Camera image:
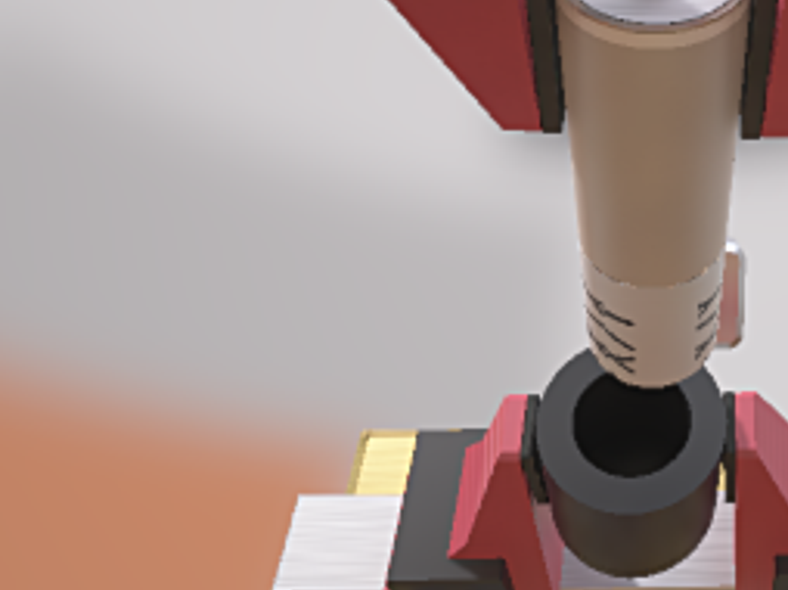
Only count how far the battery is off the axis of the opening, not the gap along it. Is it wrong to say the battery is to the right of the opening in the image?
No
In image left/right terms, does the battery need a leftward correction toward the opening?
Yes
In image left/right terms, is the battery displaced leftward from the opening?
No
